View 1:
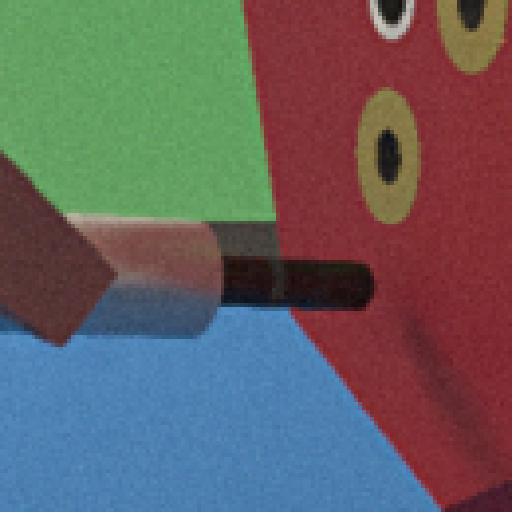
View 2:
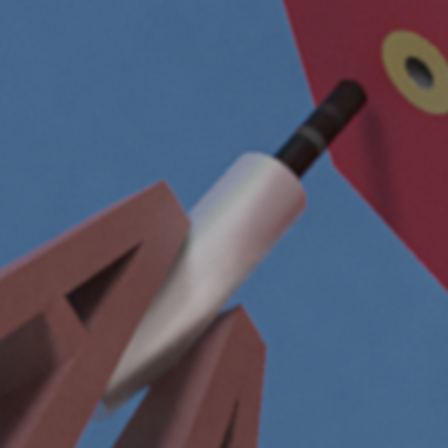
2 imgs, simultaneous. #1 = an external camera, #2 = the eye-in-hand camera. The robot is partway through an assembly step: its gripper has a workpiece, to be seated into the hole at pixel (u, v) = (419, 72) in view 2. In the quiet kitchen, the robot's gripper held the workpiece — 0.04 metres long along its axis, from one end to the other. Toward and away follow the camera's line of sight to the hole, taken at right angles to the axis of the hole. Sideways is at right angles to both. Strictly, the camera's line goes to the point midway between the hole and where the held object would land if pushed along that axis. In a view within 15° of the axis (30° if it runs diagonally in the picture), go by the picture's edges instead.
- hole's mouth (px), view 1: (388,156)
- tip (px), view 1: (365,286)
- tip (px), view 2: (355,89)
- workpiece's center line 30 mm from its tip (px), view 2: (159,312)
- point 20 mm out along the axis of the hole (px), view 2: (268,196)
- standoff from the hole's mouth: 0.0014 m
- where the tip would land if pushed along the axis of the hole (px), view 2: (365,81)
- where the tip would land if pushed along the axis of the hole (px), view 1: (384,285)
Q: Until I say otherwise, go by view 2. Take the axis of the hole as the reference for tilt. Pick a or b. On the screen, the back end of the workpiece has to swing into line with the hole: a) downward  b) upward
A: b
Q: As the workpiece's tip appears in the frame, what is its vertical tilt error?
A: Tip tilted up
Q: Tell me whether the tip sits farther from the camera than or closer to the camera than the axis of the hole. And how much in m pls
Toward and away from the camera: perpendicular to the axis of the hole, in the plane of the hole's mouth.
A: farther, 0.0085 m
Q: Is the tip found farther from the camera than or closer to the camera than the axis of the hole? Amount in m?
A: farther, 0.0085 m
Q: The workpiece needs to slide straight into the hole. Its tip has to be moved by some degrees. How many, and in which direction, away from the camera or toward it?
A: 3.8 degrees, toward the camera.
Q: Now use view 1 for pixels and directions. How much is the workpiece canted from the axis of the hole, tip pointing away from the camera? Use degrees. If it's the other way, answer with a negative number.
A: 7.9
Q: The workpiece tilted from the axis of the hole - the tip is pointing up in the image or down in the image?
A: down
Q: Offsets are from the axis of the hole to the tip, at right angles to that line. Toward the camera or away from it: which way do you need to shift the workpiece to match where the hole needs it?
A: Toward
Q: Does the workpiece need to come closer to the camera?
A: Yes.
